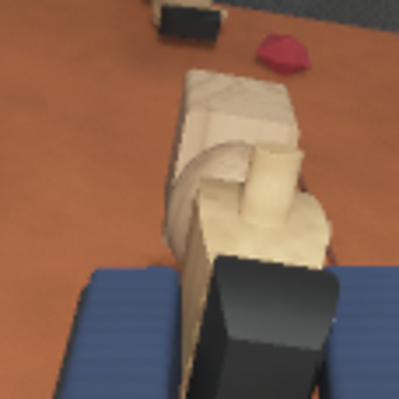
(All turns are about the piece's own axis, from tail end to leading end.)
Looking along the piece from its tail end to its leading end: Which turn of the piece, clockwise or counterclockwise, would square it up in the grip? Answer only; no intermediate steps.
Counterclockwise

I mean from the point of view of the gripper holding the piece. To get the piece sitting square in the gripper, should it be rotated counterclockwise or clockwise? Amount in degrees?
12° counterclockwise
